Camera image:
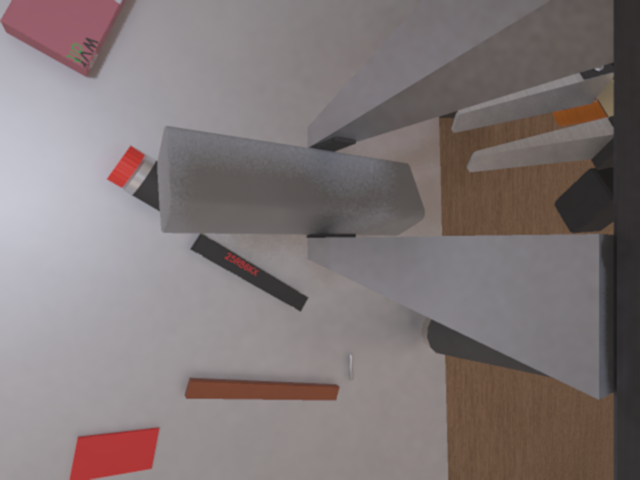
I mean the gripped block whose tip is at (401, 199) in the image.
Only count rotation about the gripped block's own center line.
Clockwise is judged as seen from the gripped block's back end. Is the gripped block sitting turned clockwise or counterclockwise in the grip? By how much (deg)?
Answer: 24 degrees counterclockwise

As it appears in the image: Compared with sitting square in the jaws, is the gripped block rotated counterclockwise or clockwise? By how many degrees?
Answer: 24 degrees counterclockwise

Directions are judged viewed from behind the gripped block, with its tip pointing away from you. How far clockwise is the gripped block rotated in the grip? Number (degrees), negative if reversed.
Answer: -24
